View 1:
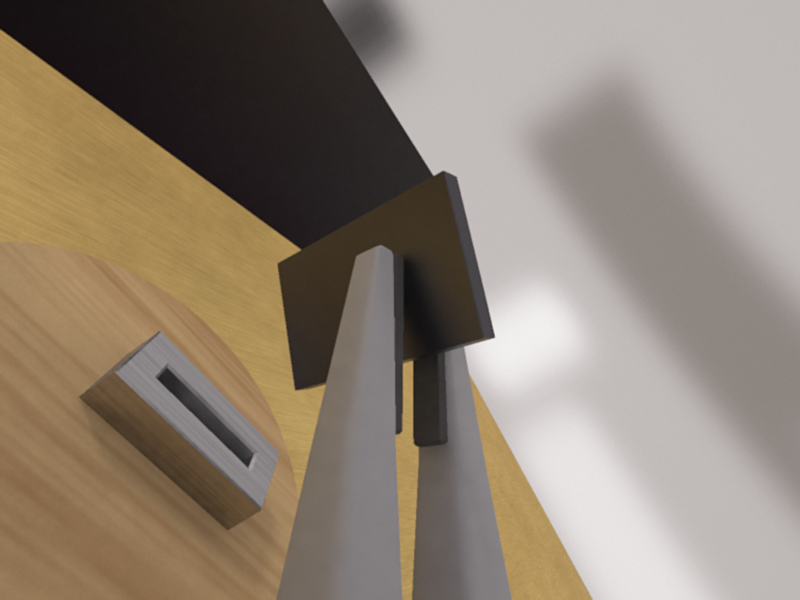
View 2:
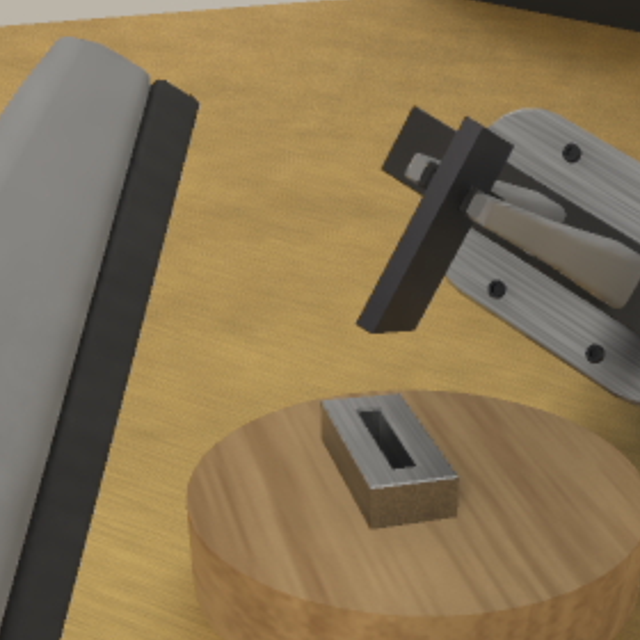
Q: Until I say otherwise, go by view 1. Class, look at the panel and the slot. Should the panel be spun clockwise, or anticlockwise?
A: anticlockwise
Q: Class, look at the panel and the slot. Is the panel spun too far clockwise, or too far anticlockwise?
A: clockwise
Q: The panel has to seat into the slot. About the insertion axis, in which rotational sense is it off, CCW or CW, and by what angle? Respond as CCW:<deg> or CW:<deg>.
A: CW:39
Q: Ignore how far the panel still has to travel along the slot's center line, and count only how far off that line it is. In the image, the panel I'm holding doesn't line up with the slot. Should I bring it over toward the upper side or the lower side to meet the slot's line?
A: lower
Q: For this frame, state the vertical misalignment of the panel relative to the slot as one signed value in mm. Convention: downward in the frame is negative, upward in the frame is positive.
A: +6.8 mm
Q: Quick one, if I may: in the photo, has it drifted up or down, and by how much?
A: Up, 6.8 mm
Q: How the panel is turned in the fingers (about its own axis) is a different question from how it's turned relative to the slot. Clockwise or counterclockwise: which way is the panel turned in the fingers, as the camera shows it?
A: counterclockwise
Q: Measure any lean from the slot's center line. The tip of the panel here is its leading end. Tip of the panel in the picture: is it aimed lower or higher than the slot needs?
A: higher
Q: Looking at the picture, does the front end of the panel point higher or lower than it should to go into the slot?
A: higher
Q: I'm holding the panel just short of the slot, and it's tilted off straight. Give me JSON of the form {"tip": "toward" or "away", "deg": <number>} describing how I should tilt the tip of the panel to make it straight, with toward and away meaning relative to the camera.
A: {"tip": "toward", "deg": 27}
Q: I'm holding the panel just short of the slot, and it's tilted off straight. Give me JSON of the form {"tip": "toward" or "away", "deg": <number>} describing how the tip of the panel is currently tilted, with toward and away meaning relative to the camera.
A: {"tip": "away", "deg": 27}
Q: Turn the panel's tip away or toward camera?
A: toward
